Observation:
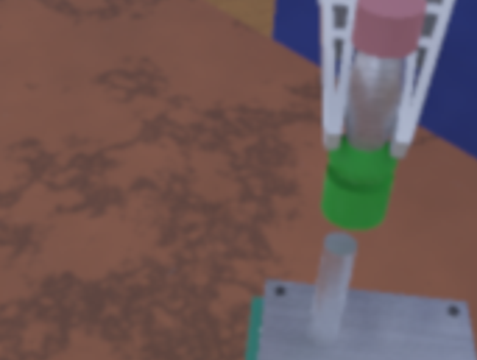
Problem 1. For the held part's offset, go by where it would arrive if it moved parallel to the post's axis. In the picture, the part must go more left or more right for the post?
More left

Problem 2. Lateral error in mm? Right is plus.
1.5 mm
